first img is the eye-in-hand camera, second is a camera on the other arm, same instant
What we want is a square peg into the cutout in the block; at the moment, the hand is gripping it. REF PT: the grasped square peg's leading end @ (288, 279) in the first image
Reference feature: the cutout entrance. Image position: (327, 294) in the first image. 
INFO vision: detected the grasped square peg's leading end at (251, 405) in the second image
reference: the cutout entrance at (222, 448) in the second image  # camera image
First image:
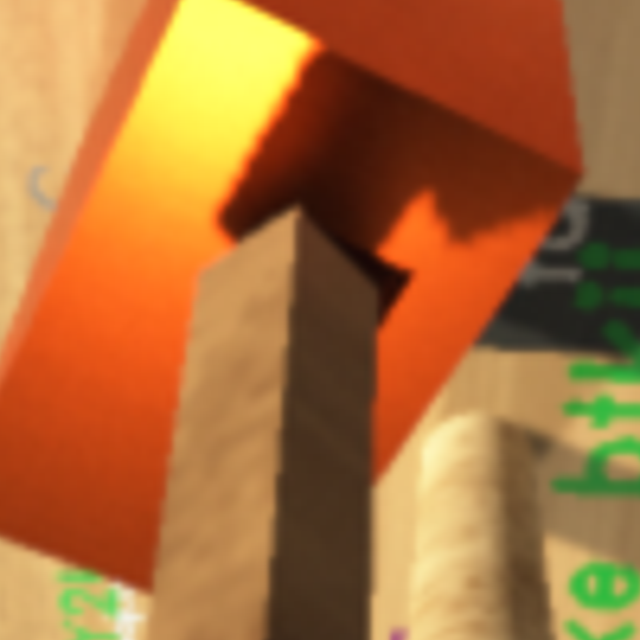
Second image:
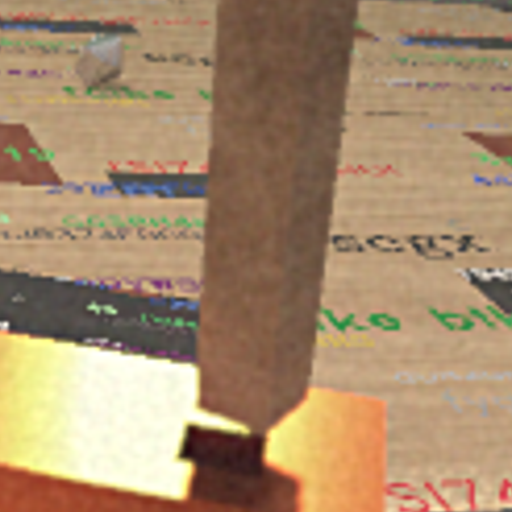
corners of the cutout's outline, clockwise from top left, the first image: (296, 217), (416, 272), (356, 367), (240, 316)
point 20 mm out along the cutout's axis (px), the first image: (307, 475)
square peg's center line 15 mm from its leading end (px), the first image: (275, 438)
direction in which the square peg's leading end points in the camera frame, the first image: [-0.02, -0.68, 0.73]
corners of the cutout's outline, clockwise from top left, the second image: (184, 419), (270, 435), (263, 478), (173, 461)
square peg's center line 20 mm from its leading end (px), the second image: (268, 220)
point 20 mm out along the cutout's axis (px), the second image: (260, 263)
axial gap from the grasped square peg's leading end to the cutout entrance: 4 mm
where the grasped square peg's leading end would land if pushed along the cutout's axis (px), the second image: (245, 434)
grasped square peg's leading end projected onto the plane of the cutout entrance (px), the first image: (292, 252)
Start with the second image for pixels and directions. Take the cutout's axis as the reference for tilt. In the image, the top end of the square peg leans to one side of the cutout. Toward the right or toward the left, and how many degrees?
Toward the left, 6°
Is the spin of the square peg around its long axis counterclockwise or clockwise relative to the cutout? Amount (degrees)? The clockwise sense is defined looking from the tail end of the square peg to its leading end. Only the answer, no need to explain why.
25 degrees clockwise
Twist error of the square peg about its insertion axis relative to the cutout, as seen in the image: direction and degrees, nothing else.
clockwise 25°
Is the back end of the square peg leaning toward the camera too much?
Yes
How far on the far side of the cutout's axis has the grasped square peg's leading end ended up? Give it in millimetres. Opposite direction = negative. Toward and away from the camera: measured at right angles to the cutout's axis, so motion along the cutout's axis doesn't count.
+4
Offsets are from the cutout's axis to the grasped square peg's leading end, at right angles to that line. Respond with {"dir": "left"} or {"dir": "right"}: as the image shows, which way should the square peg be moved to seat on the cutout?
{"dir": "left"}
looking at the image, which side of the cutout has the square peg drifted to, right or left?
right
